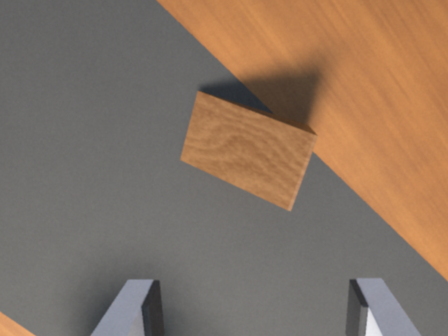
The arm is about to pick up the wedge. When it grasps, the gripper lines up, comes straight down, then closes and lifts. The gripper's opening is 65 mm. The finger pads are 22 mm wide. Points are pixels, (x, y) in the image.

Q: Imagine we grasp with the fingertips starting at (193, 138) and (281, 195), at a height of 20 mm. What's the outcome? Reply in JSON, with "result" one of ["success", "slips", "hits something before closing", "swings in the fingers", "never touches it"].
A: {"result": "hits something before closing"}
